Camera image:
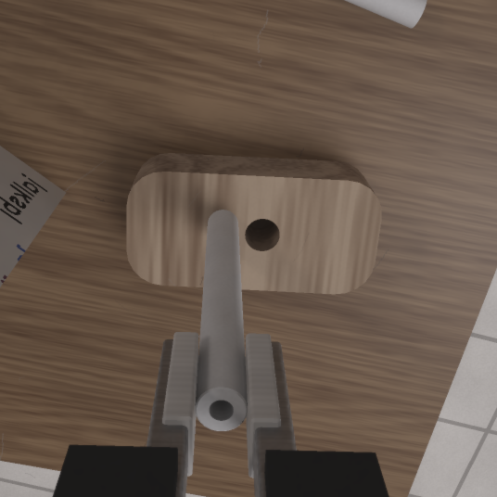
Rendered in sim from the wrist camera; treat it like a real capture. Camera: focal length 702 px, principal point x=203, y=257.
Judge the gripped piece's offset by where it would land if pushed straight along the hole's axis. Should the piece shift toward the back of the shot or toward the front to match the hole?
Toward the back
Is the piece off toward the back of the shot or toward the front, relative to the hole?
Toward the front
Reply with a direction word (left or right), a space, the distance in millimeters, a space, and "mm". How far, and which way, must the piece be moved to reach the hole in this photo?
right 12.5 mm
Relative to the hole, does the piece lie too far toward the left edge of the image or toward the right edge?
It lies too far toward the left edge.
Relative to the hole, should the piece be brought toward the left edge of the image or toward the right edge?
It should be brought toward the right edge.
